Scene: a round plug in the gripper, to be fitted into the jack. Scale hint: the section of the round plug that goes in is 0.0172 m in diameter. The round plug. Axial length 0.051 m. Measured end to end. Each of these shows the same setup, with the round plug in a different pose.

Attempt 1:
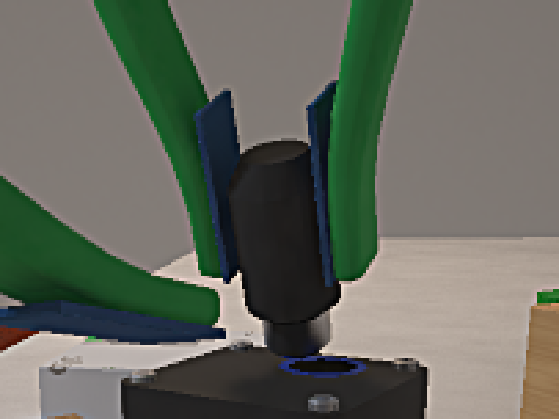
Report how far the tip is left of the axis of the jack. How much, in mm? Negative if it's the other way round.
+6.1

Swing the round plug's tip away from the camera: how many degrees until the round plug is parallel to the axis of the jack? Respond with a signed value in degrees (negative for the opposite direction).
-19

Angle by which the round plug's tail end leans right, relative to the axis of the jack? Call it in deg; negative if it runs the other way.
-7

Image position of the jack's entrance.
x=322, y=366

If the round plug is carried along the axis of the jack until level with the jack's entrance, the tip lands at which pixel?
x=299, y=364

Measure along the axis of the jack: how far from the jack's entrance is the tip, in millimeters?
4.5 mm

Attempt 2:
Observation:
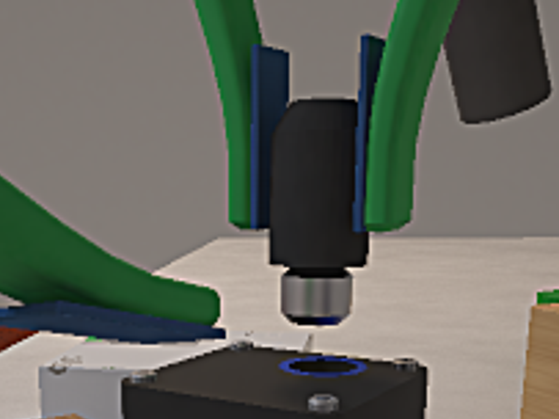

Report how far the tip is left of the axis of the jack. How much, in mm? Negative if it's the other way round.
+2.2

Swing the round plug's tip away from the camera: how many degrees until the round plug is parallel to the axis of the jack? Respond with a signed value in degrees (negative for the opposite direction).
+3

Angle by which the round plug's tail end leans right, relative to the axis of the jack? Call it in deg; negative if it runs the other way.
+1

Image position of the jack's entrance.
x=322, y=366

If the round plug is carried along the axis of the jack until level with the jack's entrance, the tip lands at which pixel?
x=313, y=371

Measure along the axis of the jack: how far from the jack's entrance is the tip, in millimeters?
12.2 mm

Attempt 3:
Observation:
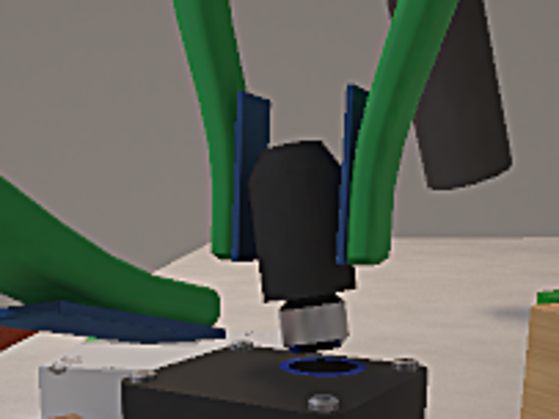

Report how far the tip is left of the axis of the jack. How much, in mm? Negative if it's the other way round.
+1.6

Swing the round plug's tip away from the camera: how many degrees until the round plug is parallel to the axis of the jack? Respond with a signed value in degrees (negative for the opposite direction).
+7

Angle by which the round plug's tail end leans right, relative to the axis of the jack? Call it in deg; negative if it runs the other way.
-9

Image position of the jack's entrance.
x=322, y=366

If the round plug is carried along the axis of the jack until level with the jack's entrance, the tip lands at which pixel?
x=316, y=363

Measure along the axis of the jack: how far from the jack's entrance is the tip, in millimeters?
3.5 mm
